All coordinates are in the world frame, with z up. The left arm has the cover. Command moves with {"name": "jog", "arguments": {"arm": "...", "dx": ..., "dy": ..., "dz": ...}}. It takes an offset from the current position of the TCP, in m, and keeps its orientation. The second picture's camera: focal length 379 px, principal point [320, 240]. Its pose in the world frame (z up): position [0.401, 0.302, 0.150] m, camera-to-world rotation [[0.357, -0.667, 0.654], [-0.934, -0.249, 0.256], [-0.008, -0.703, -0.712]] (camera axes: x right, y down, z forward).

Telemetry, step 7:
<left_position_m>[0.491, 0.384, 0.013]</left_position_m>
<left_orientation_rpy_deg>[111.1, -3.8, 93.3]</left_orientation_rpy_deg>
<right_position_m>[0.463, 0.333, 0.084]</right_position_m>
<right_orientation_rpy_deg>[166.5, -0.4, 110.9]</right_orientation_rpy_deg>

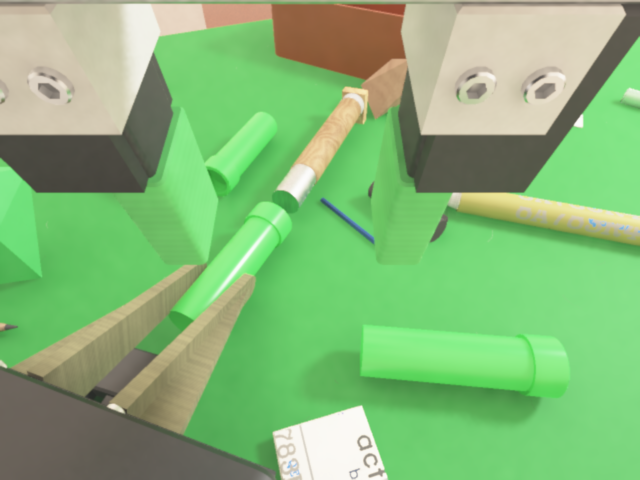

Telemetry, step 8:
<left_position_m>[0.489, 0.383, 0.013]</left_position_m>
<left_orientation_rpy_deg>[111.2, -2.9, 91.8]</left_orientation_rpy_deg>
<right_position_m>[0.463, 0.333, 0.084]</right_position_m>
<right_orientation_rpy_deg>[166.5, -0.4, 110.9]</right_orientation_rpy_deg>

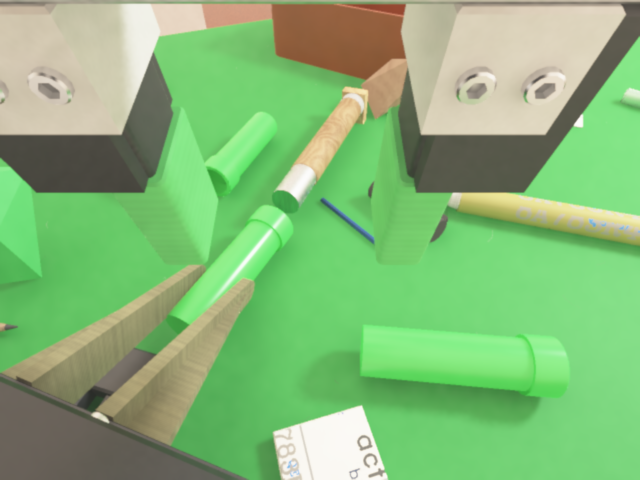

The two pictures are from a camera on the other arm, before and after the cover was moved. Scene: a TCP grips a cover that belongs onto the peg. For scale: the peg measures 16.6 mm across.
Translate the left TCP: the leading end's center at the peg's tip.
{"name": "jog", "arguments": {"arm": "left", "dx": 0.014, "dy": 0.000, "dz": 0.003}}
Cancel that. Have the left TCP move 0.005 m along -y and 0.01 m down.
{"name": "jog", "arguments": {"arm": "left", "dx": 0.000, "dy": -0.005, "dz": -0.010}}
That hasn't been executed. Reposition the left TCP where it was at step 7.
{"name": "jog", "arguments": {"arm": "left", "dx": 0.002, "dy": 0.001, "dz": 0.000}}
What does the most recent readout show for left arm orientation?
[111.2, -2.9, 91.8]
